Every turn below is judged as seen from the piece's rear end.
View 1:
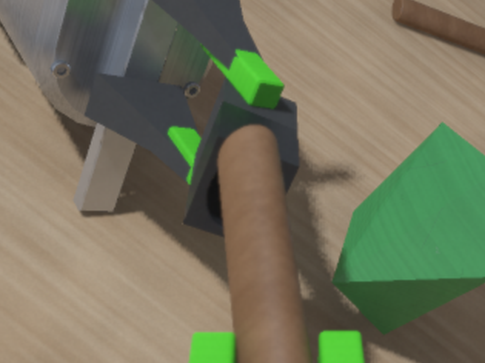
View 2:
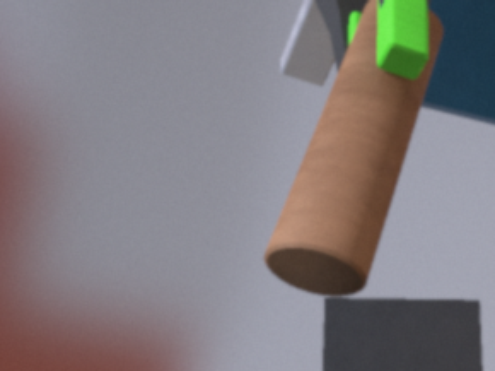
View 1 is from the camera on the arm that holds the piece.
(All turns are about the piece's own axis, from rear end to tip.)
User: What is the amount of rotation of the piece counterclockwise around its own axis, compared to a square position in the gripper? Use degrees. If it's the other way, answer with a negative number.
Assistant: -19

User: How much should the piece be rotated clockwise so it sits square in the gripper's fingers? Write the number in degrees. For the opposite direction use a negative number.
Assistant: -19

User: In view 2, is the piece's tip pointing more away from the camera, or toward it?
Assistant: toward
